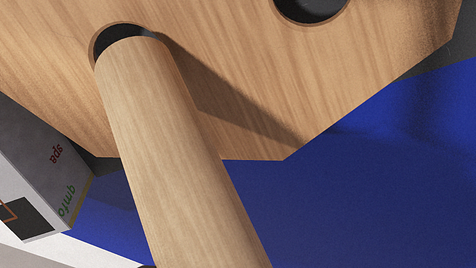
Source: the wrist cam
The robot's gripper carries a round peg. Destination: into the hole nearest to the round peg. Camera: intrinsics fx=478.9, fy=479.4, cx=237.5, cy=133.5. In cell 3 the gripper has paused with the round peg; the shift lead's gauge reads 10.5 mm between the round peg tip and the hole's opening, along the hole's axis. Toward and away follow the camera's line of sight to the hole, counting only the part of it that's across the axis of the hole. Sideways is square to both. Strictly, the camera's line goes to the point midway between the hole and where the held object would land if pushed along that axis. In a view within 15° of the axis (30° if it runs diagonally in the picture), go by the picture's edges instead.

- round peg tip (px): (134, 68)
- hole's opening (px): (129, 60)
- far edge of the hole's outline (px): (116, 88)
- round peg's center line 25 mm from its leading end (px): (153, 115)
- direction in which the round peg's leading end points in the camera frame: [-0.38, -0.73, 0.57]
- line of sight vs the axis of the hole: 31 degrees
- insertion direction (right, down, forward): [0.04, -0.58, 0.81]
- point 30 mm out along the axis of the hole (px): (110, 101)
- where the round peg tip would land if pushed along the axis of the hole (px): (140, 55)
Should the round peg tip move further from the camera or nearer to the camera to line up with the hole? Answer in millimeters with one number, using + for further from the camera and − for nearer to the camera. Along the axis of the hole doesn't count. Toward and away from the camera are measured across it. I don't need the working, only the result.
4.1
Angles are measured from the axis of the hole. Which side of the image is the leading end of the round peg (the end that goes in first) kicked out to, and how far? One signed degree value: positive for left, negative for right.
29°
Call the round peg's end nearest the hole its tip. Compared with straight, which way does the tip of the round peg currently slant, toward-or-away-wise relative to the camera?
Toward the camera
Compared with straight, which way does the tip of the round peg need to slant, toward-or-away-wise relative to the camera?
Away from the camera
